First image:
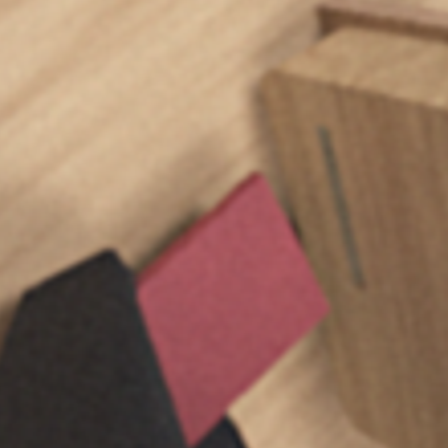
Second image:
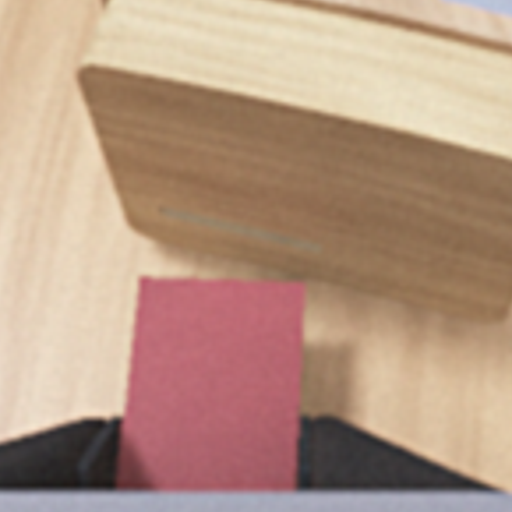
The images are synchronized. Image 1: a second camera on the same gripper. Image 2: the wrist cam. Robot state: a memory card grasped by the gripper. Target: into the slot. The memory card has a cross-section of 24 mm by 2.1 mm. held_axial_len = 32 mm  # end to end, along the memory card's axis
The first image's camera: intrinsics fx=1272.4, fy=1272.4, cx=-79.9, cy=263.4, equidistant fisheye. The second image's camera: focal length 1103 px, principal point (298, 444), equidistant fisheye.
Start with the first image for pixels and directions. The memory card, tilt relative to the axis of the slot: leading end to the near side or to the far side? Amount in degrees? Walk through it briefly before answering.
If it were straight, the memory card would be seen about 61° from end-on
It's seen about 68° from end-on
Its tail end leans 68 - 61 = 7° to the far side, so its leading end points to the near side
Answer: 7° to the near side

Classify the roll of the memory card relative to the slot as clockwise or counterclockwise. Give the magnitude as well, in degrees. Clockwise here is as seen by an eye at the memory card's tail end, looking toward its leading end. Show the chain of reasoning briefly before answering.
Across its leading end, its midline runs from (258, 171) to (326, 306)
Matched to the slot, that would run from (256, 170) to (327, 306)
So it's rolled about 1° clockwise
Answer: 1° clockwise

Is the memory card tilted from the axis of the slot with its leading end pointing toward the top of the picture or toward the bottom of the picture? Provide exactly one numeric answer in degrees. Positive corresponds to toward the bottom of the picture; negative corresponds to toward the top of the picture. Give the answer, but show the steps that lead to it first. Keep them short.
Leading end at (293, 241)
20 mm back along its center line: (186, 345)
If it were straight, that would be at (172, 317)
The difference has a component of 31.5 px toward the bottom of the picture
At about 8.11 px/mm, that's 31.5 / 8.11 = 3.9 mm
Its tail end leans asin(3.9 / 20) = 11° that way, so its leading end points toward the top of the picture
Answer: -11

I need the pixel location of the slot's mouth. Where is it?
(341, 209)

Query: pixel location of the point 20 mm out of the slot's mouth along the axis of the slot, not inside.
(226, 282)

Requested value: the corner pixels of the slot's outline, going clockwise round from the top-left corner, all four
(314, 124), (328, 127), (366, 290), (353, 285)

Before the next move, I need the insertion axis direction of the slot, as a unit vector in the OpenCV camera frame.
[0.85, -0.47, 0.24]

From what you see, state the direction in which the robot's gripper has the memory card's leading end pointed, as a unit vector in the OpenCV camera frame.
[0.74, -0.65, 0.15]

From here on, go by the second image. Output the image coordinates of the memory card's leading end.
(222, 281)

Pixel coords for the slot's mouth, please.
(239, 229)

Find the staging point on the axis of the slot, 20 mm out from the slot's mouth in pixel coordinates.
(198, 351)

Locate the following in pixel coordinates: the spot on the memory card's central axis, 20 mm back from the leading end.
(211, 413)

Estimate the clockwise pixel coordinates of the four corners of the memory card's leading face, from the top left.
(138, 275), (305, 282), (305, 288), (140, 281)

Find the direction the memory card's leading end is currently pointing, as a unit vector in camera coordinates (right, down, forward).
[0.05, -0.96, 0.29]

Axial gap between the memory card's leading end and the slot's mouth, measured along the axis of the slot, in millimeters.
8.8 mm

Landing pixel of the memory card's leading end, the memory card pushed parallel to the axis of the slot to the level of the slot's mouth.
(240, 229)

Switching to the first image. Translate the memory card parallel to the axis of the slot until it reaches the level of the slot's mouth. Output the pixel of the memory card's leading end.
(342, 210)
